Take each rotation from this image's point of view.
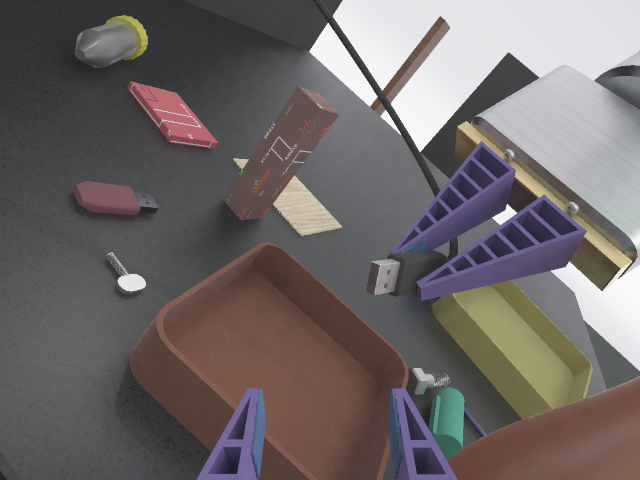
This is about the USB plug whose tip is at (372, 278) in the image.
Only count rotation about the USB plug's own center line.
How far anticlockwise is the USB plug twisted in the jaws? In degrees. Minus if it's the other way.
28

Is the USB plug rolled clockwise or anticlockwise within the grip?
anticlockwise

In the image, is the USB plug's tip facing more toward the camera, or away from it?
toward
